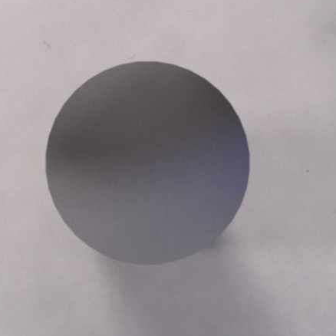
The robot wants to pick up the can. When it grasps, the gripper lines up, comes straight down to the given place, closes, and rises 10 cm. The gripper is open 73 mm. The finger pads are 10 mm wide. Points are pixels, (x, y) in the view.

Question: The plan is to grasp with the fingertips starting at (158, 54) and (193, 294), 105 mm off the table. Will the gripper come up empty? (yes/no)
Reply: no
